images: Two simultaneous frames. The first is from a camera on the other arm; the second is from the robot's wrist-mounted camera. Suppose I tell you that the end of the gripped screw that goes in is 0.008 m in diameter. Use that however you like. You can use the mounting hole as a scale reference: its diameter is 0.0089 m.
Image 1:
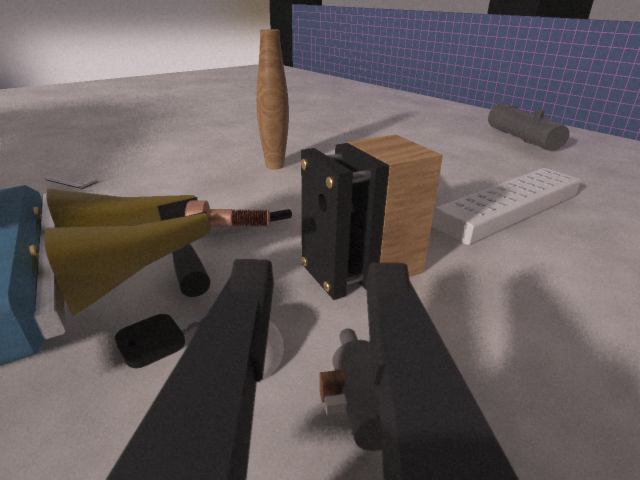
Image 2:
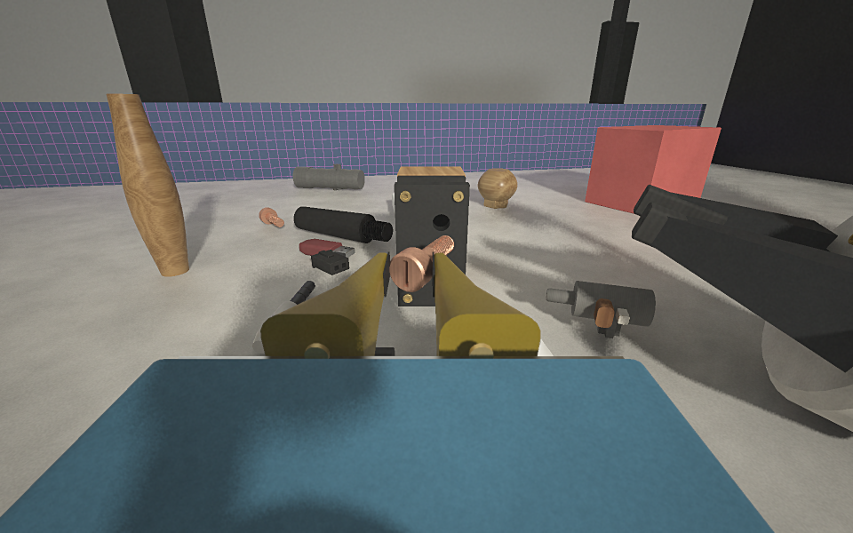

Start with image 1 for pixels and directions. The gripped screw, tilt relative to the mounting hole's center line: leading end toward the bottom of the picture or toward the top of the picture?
down
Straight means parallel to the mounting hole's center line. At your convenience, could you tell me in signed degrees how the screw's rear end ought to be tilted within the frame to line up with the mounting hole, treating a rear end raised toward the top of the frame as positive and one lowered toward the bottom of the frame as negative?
-12°
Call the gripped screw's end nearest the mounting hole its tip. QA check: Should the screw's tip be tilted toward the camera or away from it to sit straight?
The tip should be tilted 24° away from the camera.
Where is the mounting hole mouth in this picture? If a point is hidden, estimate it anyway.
(322, 203)
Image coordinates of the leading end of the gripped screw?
(269, 218)
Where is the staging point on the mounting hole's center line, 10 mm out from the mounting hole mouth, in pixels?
(303, 207)
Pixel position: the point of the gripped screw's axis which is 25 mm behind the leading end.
(213, 217)
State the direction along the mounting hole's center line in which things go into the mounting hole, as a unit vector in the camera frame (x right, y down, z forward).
[0.88, -0.22, 0.41]
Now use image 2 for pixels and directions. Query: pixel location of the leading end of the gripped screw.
(446, 243)
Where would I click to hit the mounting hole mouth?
(441, 222)
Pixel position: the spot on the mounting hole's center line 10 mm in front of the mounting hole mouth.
(442, 228)
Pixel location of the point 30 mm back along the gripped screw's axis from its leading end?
(413, 268)
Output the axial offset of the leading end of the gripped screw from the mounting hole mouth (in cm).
2.8 cm
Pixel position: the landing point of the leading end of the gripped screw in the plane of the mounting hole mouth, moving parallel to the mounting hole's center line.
(443, 225)
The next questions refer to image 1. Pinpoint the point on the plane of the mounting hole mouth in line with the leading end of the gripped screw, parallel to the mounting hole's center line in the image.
(323, 206)
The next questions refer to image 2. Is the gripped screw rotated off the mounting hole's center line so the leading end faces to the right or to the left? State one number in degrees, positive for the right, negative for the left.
27
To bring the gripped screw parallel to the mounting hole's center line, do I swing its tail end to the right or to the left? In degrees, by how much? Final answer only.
right, 27°
